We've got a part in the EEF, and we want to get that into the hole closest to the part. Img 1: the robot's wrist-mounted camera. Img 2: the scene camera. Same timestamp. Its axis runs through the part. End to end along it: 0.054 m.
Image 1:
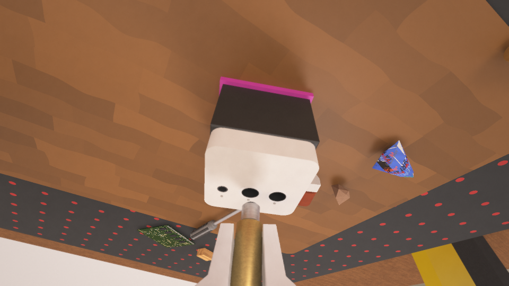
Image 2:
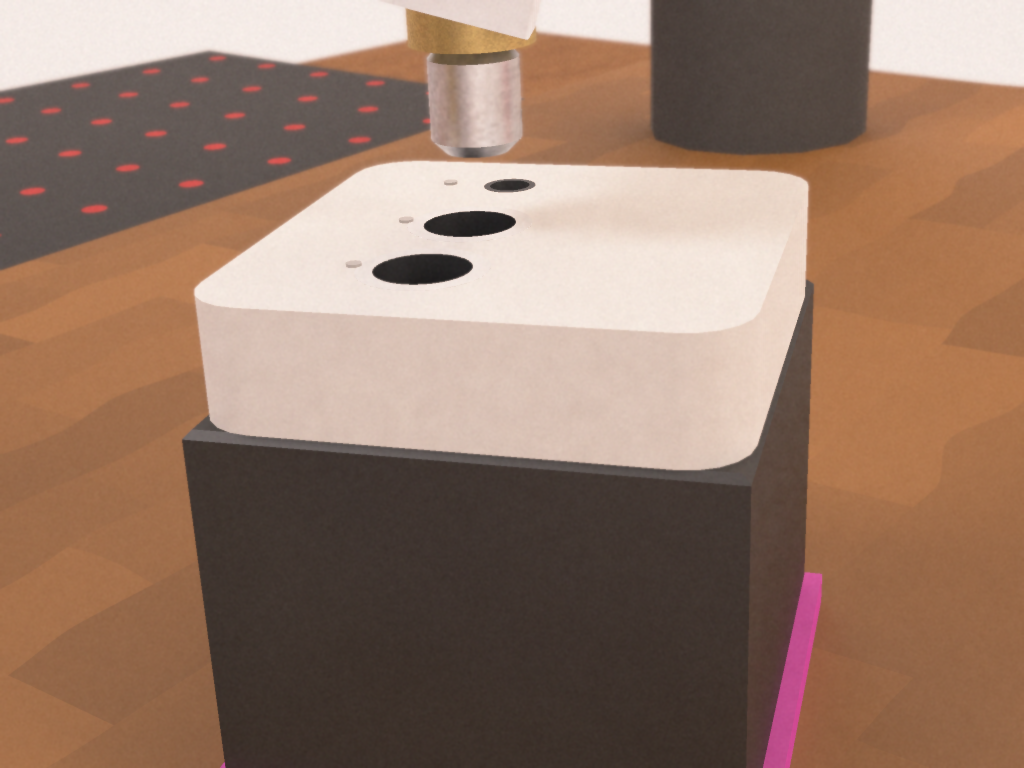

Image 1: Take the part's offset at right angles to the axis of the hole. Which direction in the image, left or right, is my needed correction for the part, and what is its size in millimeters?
Left, 1.2 mm

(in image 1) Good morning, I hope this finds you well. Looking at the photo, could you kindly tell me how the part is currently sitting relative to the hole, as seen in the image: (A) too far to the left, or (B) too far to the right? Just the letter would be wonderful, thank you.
B

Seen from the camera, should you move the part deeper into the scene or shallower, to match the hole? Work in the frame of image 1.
Deeper

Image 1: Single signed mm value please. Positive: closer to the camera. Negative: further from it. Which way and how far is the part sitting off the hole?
1.8

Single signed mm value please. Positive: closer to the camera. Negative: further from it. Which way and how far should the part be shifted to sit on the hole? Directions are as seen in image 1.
-1.8
